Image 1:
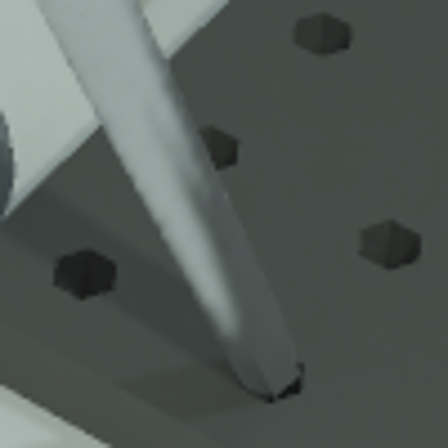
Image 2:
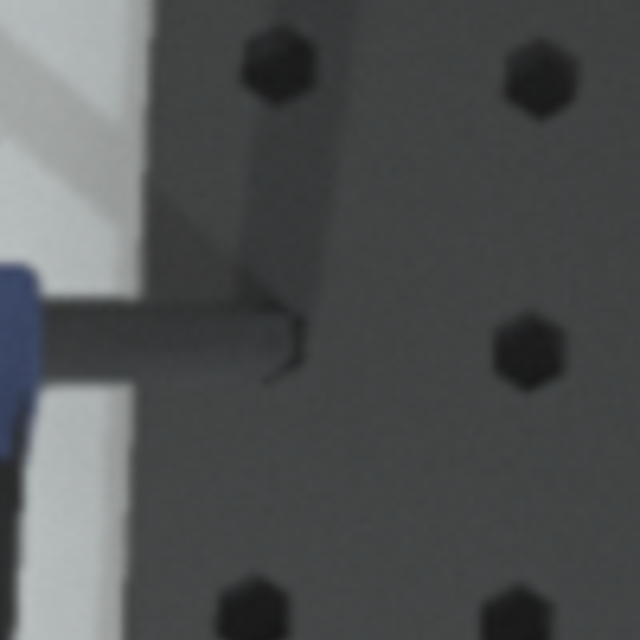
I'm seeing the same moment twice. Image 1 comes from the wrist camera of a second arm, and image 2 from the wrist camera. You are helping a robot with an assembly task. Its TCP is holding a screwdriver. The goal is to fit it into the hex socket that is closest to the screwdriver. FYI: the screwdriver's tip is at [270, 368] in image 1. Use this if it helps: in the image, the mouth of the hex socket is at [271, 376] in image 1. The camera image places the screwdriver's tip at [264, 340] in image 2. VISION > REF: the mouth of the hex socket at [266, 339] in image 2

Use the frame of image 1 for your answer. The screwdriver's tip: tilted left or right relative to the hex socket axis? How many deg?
right, 13 degrees

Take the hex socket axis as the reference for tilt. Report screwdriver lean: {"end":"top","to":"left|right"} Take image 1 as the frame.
{"end":"top","to":"left"}

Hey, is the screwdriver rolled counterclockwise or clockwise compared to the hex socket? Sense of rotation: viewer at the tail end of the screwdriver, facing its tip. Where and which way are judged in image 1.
counterclockwise

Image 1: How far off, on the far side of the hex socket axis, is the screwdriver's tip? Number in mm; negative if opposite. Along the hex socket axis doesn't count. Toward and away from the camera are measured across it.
-0.3

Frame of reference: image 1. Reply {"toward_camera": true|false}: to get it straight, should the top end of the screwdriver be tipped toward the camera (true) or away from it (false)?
{"toward_camera": false}

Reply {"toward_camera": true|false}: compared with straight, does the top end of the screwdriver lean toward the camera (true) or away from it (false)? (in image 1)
{"toward_camera": true}
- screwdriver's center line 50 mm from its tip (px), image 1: [148, 123]
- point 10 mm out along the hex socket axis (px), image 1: [277, 304]
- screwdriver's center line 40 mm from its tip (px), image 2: [91, 340]
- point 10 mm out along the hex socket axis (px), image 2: [280, 344]
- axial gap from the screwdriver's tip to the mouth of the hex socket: 1.4 mm
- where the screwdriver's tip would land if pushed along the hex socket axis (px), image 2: [262, 339]
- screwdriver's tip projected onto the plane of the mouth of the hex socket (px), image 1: [269, 378]
